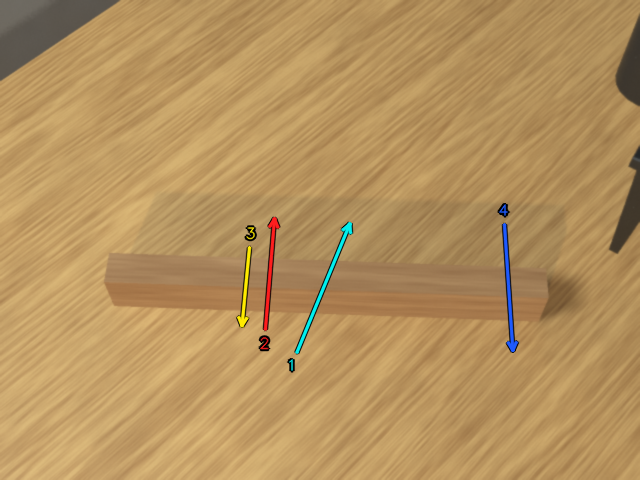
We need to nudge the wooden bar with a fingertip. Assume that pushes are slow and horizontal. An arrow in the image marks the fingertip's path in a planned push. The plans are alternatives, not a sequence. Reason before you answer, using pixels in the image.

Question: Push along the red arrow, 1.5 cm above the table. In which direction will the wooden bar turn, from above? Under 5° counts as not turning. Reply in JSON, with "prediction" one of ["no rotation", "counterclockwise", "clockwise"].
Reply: Center of mass: [325, 287]
Path: [265, 329] to [274, 218]
Looking along the push, its line passes 3.5 cm left of the center of mass.
Pushing on the left turns it clockwise.
Answer: {"prediction": "clockwise"}

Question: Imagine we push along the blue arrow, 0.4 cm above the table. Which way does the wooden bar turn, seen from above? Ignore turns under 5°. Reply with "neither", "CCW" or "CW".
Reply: Center of mass: [325, 287]
Path: [504, 224] to [512, 350]
Looking along the push, its line passes 11.5 cm left of the center of mass.
Pushing on the left turns it clockwise.
Answer: CW
